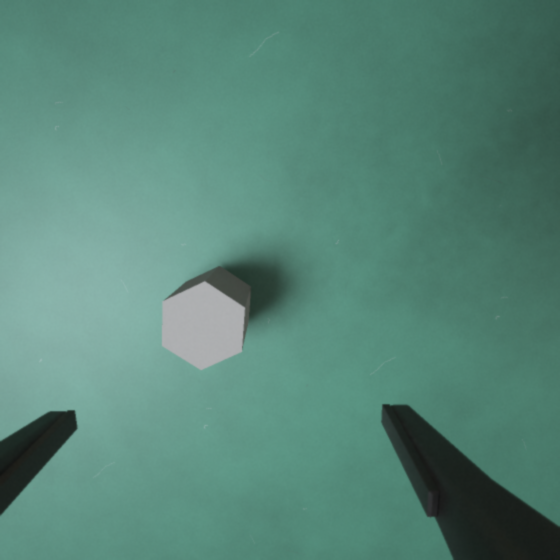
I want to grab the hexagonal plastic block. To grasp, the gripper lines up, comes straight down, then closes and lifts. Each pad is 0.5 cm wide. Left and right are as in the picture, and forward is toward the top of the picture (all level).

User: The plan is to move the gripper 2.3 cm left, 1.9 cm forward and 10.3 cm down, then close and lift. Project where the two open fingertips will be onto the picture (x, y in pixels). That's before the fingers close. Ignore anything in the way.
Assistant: (135, 268) and (281, 266)

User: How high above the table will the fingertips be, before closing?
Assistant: 2.3 cm

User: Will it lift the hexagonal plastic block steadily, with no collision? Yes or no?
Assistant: No

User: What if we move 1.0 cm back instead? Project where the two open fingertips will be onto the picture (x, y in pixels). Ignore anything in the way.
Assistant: (82, 454) and (378, 448)

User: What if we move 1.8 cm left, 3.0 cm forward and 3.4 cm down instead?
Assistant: (68, 270) and (300, 267)

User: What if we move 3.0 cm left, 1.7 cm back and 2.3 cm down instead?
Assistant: (25, 426) and (262, 421)
